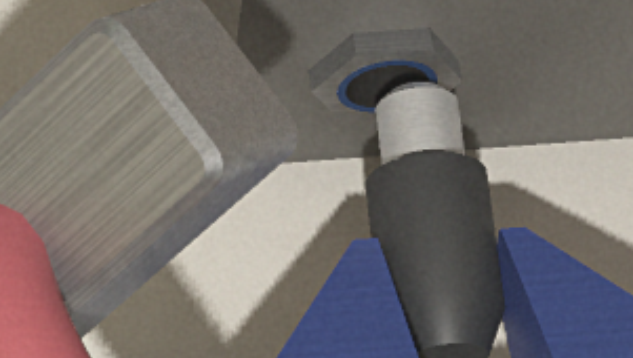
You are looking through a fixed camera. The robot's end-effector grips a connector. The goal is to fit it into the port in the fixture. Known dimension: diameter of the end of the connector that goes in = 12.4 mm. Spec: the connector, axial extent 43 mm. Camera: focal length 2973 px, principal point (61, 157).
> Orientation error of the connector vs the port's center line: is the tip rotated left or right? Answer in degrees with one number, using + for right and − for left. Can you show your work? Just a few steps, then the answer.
Tip at (415, 95)
30 mm back along its center line: (438, 277)
If it were straight, that would be at (446, 272)
The difference has a component of 9.0 px left
At about 6.9 px/mm, that's 9.0 / 6.9 = 1.3 mm
Its rear end leans asin(1.3 / 30) = 2° that way, so its tip points right
So: 2

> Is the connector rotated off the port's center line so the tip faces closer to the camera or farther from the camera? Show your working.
If it were straight, the connector would be seen about 61° from end-on
It's seen about 63° from end-on
Its rear end leans 63 - 61 = 2° farther from the camera, so its tip points closer to the camera
So: Closer

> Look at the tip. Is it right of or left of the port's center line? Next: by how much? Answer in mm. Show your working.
Tip at (415, 95), port at (387, 86)
Gap along the axis ≈ 2.4 mm
Pushed straight in, it lands at (413, 81)
Its miss has a component of 26.4 px right
Scale that way ≈ 6.66 px/mm
Offset = 26.4 / 6.66 = 4.0 mm
So: Right, 4.0 mm

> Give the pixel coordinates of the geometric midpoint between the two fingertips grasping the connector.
(435, 256)

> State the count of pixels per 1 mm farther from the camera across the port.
3.3

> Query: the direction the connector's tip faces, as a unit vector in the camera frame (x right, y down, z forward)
[-0.06, -0.90, 0.44]
